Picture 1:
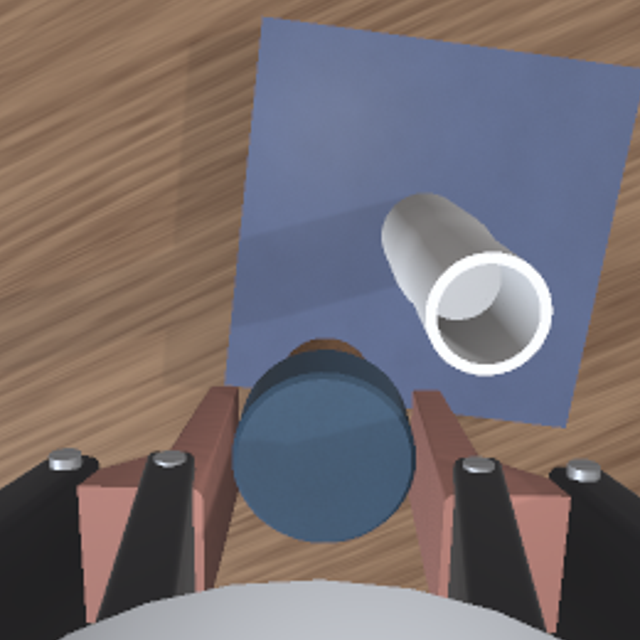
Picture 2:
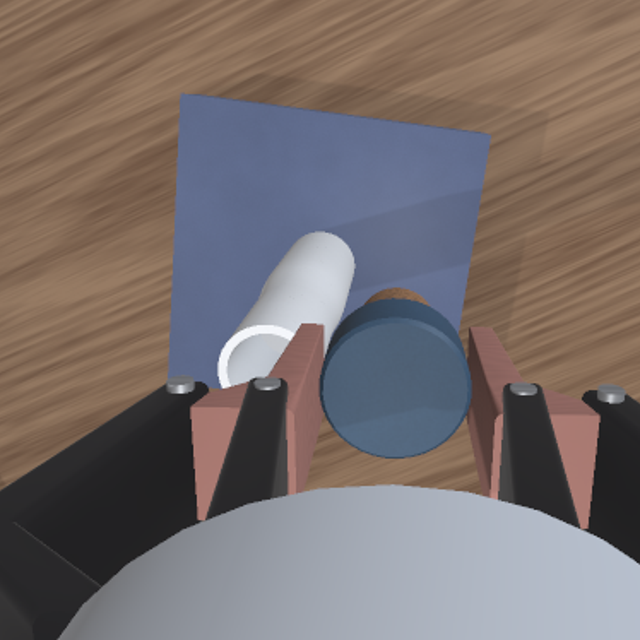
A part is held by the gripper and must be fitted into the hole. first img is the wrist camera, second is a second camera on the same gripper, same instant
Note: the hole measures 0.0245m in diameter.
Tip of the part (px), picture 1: (325, 383)
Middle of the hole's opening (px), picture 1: (488, 315)
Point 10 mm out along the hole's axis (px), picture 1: (497, 325)
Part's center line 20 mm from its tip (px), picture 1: (325, 412)
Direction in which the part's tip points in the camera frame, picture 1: [0.01, -0.27, 0.96]
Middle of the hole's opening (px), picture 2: (267, 372)
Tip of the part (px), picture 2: (396, 325)
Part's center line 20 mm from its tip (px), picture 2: (396, 349)
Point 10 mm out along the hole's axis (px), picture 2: (261, 385)
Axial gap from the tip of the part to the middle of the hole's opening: 0.3 cm
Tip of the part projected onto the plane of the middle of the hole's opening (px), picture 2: (396, 321)
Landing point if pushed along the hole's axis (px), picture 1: (325, 379)
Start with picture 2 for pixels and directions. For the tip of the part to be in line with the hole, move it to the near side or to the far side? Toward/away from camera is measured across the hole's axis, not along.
Far side
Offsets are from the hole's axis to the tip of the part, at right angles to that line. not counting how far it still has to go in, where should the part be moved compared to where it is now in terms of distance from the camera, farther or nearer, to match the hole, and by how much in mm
farther, 26 mm
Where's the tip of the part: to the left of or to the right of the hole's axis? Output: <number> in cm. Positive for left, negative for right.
-3.2
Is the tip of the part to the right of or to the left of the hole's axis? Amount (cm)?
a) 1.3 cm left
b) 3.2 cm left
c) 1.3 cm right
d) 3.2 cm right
d
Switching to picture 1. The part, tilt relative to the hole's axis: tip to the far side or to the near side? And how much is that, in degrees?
0°
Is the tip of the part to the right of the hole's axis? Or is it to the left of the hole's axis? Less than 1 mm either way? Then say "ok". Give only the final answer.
Left
